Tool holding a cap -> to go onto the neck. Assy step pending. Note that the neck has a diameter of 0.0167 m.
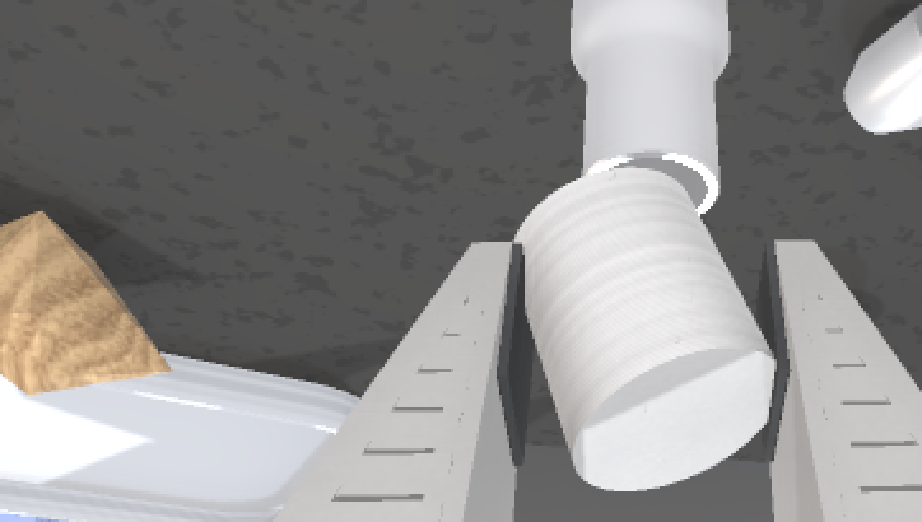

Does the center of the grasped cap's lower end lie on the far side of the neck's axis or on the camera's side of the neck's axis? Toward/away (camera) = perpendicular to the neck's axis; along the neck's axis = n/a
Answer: Camera's side

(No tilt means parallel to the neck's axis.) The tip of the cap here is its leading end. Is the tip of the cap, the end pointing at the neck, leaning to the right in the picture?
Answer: No

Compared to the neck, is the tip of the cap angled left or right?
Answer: Left.

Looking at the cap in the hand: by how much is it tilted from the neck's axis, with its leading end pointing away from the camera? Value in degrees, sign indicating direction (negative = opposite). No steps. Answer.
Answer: +10

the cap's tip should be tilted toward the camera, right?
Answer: yes
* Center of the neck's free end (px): [651, 191]
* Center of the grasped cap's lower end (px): [603, 236]
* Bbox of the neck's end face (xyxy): [581, 150, 720, 229]
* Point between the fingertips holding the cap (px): [644, 292]
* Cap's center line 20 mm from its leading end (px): [664, 382]
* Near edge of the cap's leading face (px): [597, 170]
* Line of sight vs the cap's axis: 50°
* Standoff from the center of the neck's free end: 8 mm
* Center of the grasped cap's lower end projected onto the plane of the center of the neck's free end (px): [605, 177]
